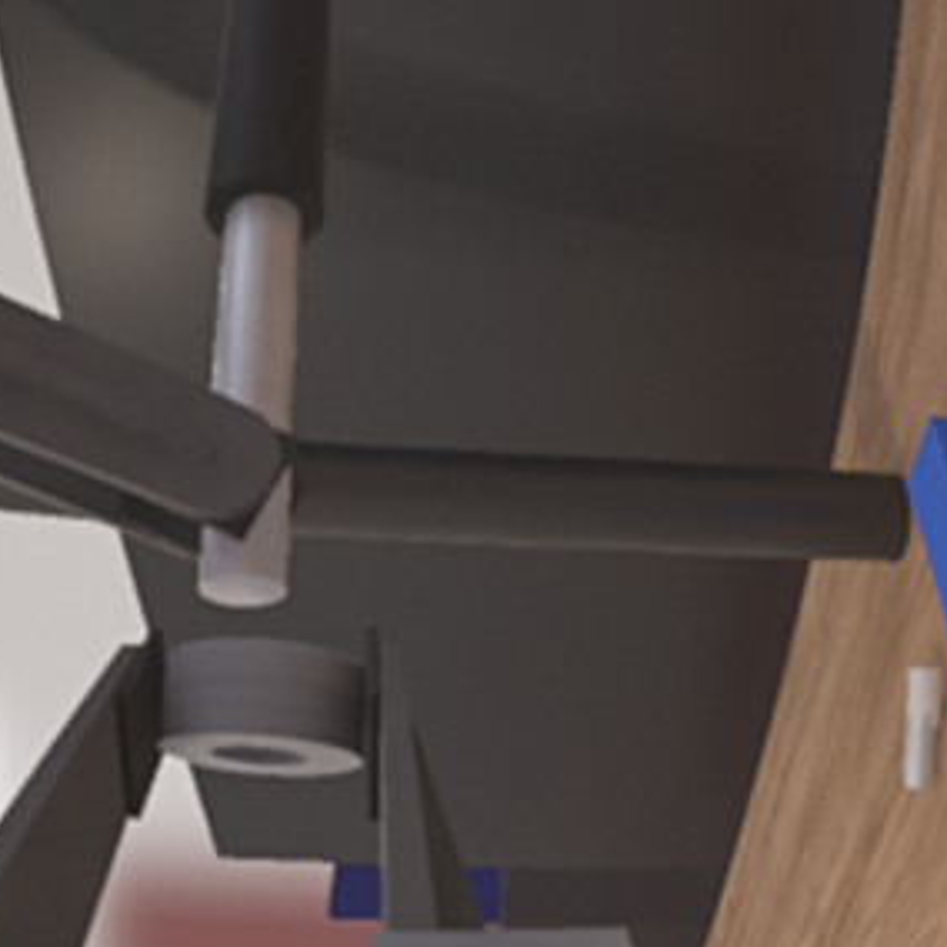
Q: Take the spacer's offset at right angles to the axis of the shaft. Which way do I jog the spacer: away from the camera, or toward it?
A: toward

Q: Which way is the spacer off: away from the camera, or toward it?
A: away

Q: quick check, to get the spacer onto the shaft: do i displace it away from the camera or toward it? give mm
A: toward the camera, 2 mm

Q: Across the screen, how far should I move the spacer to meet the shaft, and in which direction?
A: 3 mm to the left

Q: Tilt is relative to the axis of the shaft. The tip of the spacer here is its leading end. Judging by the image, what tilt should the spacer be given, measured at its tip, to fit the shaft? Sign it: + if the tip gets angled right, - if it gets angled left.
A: -3.2°

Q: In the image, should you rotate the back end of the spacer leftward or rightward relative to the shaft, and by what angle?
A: Rightward, 3.2°

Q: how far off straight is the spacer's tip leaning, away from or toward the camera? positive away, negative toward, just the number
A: -2.2°

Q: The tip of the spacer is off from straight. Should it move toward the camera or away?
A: away

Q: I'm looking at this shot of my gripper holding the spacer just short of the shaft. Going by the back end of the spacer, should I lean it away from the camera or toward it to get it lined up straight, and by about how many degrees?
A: Toward the camera, 2.2°
